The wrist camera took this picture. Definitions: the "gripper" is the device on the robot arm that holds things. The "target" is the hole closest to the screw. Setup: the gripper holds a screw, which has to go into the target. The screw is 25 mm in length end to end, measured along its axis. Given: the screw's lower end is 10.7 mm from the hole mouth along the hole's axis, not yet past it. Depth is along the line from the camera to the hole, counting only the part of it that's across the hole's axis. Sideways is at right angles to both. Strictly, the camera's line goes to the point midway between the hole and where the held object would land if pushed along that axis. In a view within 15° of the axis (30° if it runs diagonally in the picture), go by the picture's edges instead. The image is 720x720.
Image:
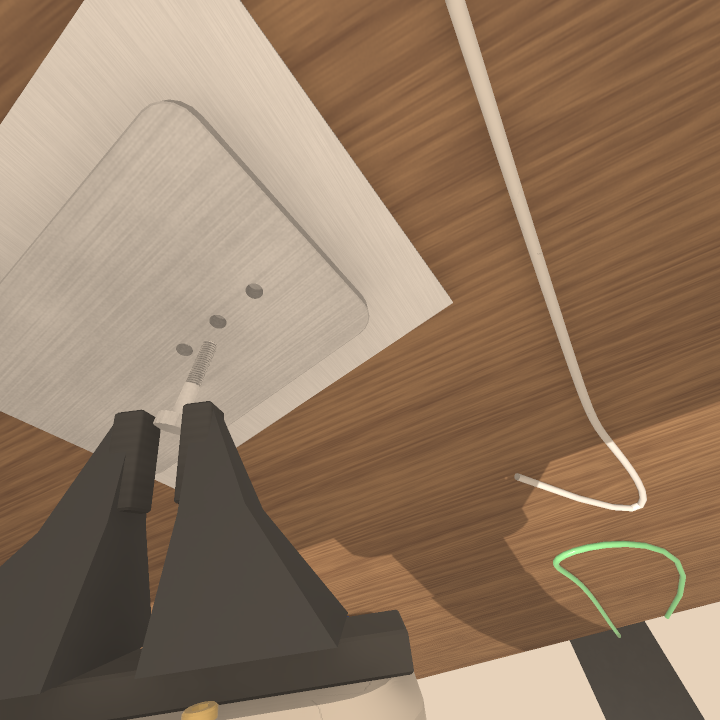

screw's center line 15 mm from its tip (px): (189, 391)
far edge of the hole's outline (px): (215, 328)
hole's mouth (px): (217, 321)
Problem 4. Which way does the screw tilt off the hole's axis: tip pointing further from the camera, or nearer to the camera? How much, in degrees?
28° nearer
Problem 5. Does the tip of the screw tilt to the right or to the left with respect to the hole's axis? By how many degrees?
3° right
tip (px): (210, 343)
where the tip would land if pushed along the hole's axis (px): (218, 323)
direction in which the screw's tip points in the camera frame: [0.17, -0.86, 0.49]
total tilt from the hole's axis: 28°
